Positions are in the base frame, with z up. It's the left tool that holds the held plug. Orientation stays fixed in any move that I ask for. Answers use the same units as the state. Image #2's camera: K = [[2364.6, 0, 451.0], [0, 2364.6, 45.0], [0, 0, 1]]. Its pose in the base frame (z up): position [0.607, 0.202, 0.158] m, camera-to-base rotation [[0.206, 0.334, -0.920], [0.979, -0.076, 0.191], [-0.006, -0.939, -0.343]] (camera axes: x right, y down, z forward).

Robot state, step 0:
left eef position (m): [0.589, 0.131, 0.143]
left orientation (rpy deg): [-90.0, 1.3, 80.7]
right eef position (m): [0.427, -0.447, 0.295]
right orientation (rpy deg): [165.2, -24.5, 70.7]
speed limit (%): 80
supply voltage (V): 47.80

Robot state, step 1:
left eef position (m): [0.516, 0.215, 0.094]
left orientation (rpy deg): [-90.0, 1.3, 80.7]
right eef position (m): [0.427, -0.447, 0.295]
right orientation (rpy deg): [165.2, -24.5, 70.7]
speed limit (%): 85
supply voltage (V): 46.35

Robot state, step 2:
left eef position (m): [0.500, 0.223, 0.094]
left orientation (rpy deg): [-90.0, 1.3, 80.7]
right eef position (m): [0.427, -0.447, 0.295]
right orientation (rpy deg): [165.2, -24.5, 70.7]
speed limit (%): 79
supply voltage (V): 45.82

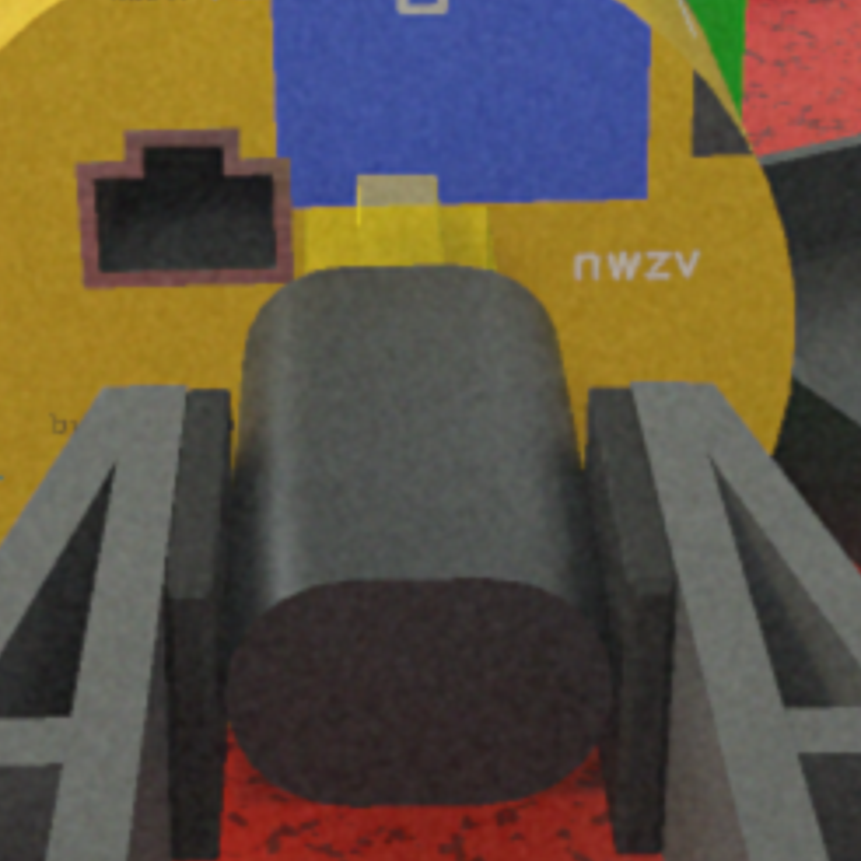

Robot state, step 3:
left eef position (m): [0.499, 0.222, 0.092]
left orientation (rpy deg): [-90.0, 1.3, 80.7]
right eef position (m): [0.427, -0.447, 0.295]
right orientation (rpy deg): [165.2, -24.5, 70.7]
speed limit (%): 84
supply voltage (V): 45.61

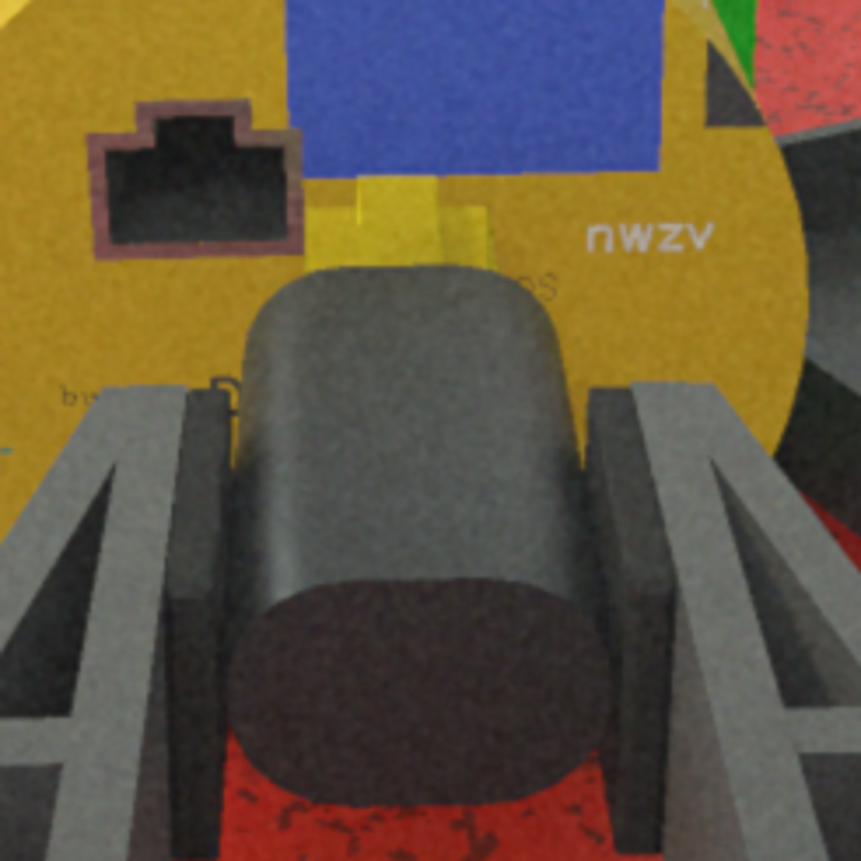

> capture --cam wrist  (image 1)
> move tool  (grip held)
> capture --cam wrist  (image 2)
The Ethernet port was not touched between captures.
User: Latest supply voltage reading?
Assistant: 45.61 V
